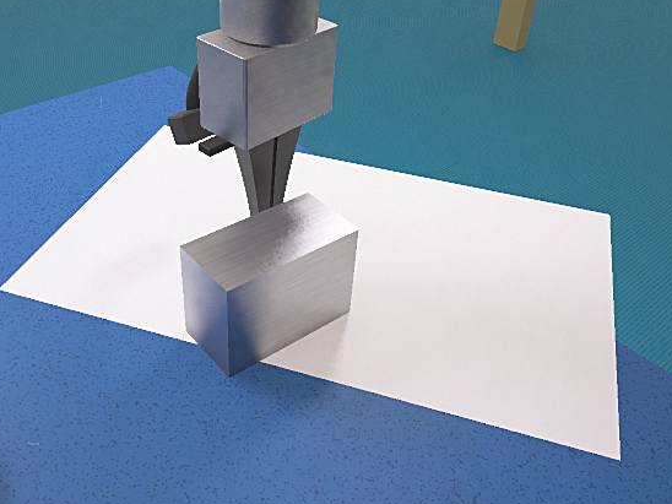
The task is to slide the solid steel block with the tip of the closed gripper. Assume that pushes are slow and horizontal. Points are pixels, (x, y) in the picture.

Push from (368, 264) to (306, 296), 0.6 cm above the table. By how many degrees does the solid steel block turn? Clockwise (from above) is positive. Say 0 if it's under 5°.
0
